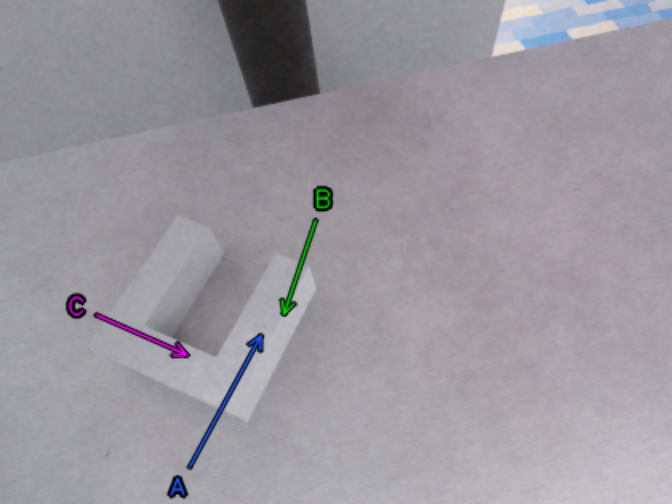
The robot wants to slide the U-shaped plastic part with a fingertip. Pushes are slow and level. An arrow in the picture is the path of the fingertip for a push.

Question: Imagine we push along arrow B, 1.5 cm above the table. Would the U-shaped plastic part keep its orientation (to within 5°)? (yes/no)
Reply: no
